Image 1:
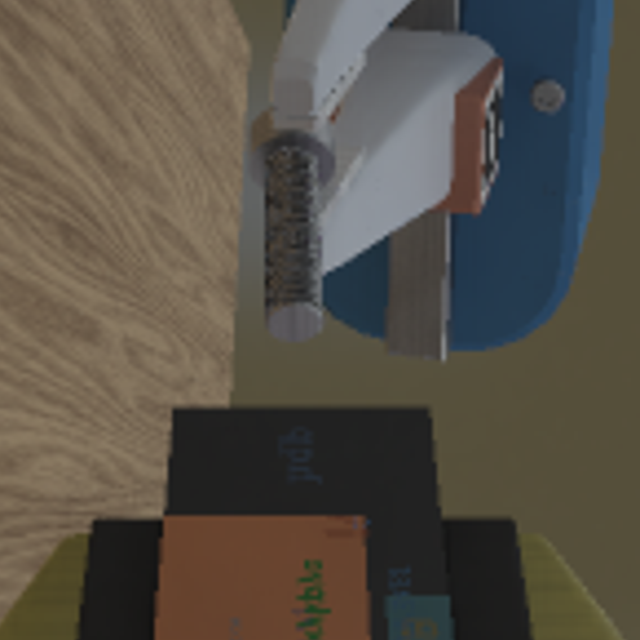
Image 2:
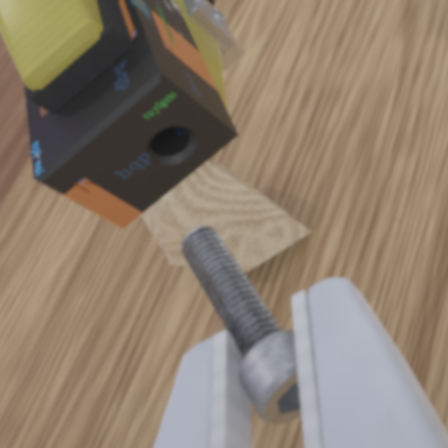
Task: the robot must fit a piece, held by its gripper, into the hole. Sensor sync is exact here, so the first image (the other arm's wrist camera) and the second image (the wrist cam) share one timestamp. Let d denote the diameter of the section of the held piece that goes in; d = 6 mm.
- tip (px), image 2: (198, 240)
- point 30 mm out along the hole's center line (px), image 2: (222, 293)
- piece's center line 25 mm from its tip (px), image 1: (291, 146)
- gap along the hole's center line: 0.0213 m
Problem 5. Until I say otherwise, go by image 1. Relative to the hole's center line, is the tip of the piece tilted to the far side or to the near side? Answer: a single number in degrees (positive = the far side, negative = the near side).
11
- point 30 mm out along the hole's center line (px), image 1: (280, 269)
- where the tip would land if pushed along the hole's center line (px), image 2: (165, 143)
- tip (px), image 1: (294, 324)
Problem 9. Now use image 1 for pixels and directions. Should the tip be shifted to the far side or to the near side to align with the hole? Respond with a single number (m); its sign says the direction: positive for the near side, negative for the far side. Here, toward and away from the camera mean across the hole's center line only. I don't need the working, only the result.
0.0002
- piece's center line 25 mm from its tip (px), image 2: (286, 380)
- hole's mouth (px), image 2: (171, 146)
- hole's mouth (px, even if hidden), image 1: (278, 473)
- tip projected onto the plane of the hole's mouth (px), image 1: (294, 475)
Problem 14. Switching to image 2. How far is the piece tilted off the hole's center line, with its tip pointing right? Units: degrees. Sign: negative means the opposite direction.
-10
